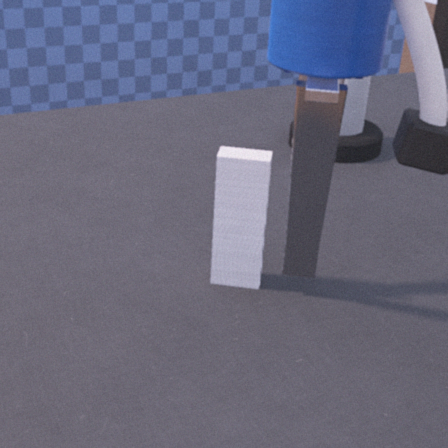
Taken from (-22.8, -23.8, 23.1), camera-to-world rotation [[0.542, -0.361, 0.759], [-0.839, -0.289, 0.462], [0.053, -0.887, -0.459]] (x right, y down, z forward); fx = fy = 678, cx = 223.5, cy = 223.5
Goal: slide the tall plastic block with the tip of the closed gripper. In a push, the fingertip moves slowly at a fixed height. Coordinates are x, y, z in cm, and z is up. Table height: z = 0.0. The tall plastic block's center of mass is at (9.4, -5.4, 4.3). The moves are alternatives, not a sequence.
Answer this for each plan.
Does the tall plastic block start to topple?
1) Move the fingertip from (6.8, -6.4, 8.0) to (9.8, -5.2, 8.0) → Yes
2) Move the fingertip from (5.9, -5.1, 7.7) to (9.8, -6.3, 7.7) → Yes
